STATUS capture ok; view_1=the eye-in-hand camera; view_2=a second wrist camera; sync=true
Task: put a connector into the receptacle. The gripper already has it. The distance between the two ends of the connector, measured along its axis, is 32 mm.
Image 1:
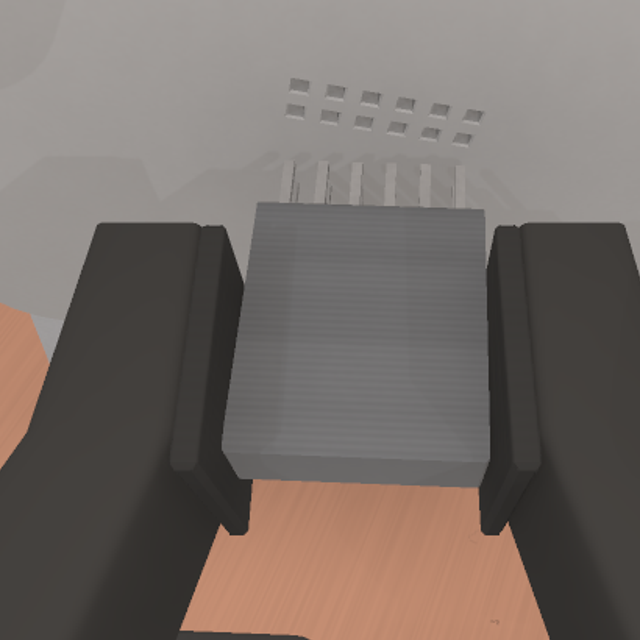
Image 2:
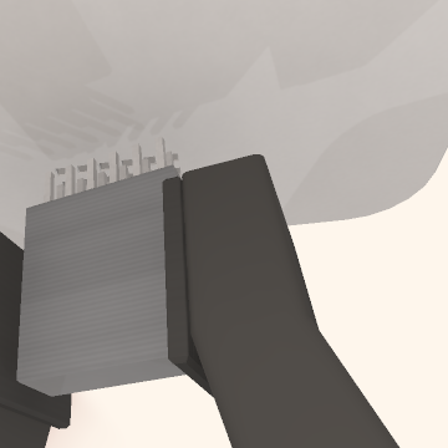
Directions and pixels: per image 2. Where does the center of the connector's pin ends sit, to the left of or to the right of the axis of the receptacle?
Left
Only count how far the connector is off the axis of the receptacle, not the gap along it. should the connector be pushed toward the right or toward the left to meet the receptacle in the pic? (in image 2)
toward the right
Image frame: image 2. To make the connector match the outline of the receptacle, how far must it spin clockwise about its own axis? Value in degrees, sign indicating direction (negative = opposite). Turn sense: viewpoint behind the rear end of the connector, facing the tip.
13
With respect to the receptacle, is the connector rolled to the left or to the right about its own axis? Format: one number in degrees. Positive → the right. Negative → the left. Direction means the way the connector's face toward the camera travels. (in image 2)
-13
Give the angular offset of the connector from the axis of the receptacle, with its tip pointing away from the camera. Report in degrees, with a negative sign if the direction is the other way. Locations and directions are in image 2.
0
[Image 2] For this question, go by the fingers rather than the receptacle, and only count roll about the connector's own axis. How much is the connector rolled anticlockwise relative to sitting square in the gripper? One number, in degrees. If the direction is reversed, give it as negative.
0
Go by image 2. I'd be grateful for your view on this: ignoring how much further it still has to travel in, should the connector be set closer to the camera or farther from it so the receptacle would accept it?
farther
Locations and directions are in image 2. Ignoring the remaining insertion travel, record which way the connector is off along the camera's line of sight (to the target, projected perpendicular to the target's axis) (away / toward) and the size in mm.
Toward, 6 mm
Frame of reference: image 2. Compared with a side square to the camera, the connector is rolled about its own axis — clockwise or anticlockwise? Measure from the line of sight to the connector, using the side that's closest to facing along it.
Anticlockwise
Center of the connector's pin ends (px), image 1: (374, 176)
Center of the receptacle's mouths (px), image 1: (384, 114)
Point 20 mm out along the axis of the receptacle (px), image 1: (381, 287)
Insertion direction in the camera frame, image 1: [0.01, -0.88, 0.47]
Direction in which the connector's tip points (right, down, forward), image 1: [0.04, -0.88, 0.47]
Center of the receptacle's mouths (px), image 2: (118, 172)
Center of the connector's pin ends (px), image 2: (107, 164)
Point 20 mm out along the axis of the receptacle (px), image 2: (118, 286)
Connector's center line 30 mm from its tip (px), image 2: (113, 362)
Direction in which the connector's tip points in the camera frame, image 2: [-0.04, -0.88, 0.47]
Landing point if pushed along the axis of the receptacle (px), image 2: (108, 147)
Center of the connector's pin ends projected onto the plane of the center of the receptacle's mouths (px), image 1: (375, 153)
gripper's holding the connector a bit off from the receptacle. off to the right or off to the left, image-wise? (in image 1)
to the left
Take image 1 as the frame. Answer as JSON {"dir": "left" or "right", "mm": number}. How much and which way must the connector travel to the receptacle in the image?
{"dir": "right", "mm": 1}
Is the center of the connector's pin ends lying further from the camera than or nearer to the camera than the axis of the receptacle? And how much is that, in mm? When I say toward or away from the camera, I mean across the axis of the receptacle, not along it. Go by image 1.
Further, 6 mm
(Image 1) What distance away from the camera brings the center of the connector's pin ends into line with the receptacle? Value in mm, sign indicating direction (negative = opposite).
-6
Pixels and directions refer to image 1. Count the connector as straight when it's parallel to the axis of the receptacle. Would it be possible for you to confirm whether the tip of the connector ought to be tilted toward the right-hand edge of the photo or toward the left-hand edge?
It ought to be tilted toward the left-hand edge.
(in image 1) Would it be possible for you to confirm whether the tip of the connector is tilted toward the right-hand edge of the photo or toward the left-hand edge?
It is tilted toward the right-hand edge.
